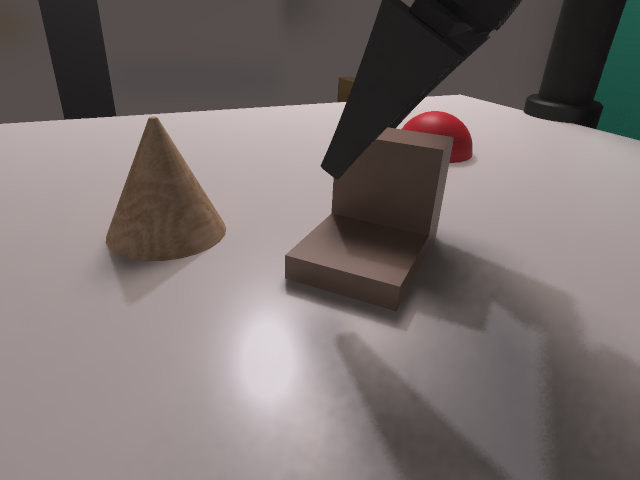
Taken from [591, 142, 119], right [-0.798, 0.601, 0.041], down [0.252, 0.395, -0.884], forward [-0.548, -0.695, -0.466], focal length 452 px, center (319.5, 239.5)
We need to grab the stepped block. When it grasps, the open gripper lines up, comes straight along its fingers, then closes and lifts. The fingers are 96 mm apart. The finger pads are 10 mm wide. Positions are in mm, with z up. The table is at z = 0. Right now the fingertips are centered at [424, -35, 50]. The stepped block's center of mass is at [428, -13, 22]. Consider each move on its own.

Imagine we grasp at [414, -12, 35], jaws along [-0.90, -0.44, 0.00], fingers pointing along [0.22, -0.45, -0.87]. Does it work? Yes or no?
Yes

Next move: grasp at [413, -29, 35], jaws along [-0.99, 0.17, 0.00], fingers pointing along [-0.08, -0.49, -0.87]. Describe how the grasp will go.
It's held firmly, and lifts cleanly.

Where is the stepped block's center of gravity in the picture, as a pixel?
[380, 207]

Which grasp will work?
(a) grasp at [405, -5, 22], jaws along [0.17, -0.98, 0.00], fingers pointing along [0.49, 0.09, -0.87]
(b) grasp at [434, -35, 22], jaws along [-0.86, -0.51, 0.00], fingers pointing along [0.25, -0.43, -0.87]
(b)

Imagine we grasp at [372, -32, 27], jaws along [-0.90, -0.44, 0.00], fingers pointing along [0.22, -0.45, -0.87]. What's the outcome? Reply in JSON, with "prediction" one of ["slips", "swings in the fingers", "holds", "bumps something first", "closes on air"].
{"prediction": "bumps something first"}

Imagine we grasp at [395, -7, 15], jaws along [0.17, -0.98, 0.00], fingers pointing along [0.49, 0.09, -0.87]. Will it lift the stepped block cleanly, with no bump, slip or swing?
No.

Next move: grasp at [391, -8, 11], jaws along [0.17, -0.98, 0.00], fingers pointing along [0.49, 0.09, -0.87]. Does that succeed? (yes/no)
no

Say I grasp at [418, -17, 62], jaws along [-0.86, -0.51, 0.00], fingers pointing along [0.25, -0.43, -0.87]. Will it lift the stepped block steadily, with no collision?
No

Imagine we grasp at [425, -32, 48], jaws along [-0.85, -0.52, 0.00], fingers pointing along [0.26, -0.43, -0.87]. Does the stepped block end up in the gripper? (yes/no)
yes

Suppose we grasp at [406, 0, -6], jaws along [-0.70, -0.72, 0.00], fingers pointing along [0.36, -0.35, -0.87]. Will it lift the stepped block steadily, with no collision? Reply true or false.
false

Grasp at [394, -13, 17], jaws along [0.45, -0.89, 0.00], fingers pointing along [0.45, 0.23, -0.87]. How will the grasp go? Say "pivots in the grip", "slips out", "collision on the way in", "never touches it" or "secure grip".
slips out
